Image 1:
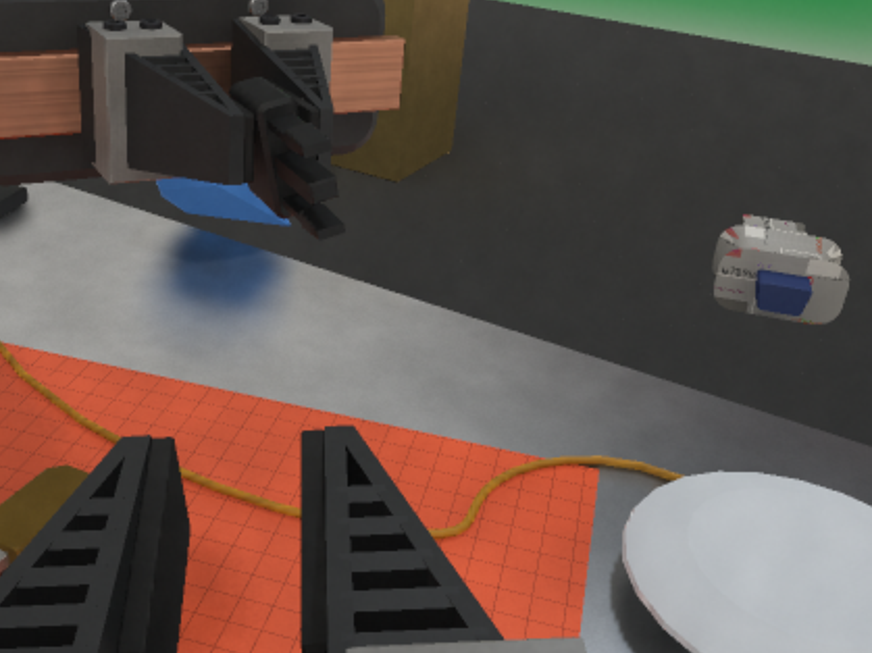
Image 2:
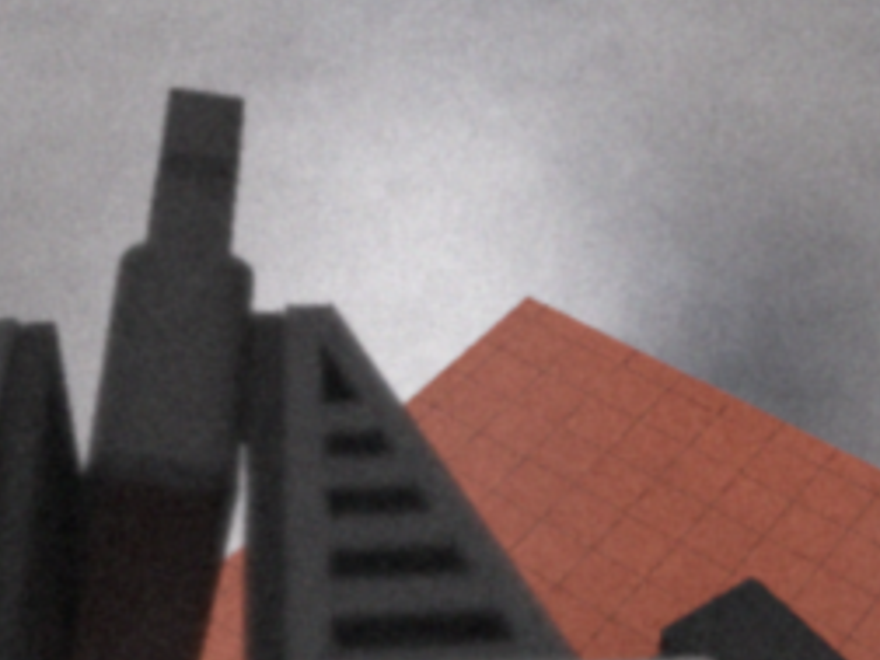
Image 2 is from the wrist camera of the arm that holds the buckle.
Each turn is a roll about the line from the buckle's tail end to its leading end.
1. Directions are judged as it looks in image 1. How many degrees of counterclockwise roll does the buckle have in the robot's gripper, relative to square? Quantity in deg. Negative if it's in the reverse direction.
+13
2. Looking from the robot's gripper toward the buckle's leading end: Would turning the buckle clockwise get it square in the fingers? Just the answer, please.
No
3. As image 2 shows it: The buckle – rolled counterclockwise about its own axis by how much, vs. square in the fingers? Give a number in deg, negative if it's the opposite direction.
-13
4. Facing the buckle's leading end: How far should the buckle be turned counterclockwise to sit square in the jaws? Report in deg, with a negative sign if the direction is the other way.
-13
